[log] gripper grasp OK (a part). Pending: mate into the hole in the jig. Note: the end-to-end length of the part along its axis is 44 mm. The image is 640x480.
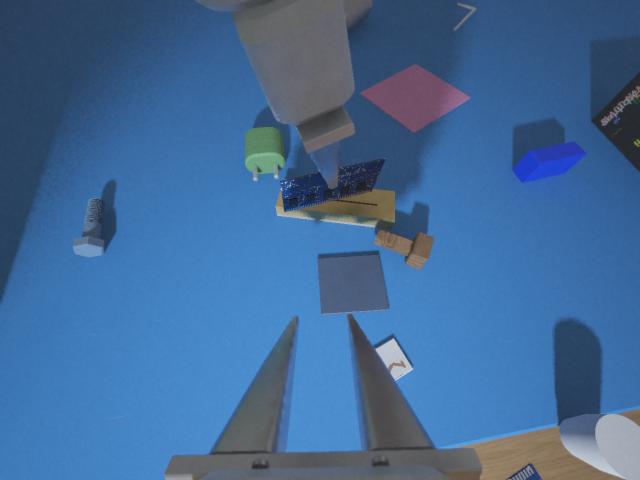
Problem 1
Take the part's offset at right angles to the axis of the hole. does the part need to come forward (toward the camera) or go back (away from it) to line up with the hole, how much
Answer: back, 8.6 mm

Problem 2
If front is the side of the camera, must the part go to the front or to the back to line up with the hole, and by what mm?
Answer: To the back, 8.6 mm.

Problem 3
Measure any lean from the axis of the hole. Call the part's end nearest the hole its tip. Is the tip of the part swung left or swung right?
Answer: It's swung left.

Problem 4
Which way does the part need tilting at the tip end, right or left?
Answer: Right

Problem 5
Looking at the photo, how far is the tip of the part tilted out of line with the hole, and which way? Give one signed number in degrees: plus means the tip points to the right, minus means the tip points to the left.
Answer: -3°

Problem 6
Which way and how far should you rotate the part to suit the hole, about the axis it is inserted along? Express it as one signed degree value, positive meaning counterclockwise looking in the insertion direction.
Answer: -25°

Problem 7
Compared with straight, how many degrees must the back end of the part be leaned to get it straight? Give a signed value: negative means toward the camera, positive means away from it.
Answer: +11°

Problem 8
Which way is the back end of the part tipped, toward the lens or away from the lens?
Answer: Toward the lens

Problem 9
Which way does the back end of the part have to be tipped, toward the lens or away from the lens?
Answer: Away from the lens

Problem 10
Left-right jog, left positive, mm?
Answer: -3.5 mm
